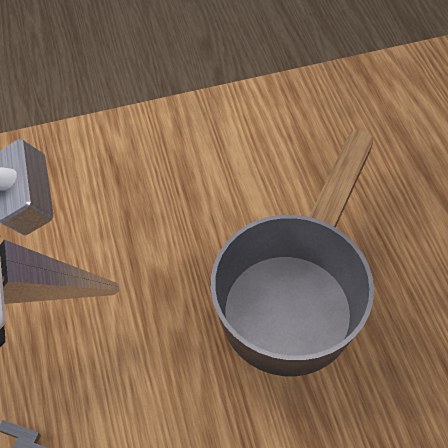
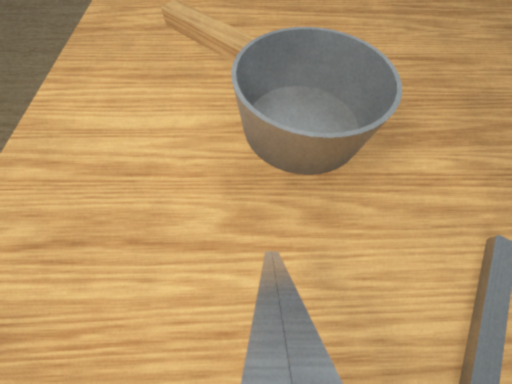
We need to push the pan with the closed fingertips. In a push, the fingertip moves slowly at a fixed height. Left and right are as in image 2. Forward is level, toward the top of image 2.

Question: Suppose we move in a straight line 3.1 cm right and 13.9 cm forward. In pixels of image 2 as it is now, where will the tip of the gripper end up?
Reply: (304, 83)

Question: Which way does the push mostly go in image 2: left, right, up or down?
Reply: up

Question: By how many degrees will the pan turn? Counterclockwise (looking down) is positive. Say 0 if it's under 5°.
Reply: 0
